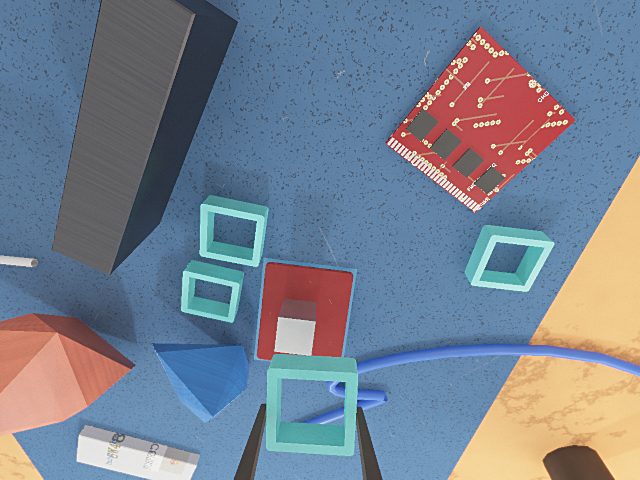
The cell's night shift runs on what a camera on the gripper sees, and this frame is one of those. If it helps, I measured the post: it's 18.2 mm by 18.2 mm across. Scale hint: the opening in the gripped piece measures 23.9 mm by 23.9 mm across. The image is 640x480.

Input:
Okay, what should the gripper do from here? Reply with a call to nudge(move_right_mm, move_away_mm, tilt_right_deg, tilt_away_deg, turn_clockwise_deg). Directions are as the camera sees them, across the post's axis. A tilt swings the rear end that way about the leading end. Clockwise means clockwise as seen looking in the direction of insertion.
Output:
nudge(-10.2, -2.1, 2, 3, 5)

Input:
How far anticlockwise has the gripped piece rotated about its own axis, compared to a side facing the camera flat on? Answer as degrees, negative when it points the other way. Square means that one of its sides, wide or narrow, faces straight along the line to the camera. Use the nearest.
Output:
+3.5
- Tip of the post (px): (294, 336)
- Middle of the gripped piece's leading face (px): (313, 394)
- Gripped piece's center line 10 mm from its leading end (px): (311, 411)
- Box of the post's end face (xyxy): [274, 317, 315, 355]
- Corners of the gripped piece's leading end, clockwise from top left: (273, 353), (356, 357), (352, 434), (271, 429)
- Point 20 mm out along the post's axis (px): (291, 358)
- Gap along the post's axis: 40 mm
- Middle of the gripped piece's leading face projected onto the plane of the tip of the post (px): (315, 342)
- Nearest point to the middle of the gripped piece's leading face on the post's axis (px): (286, 386)
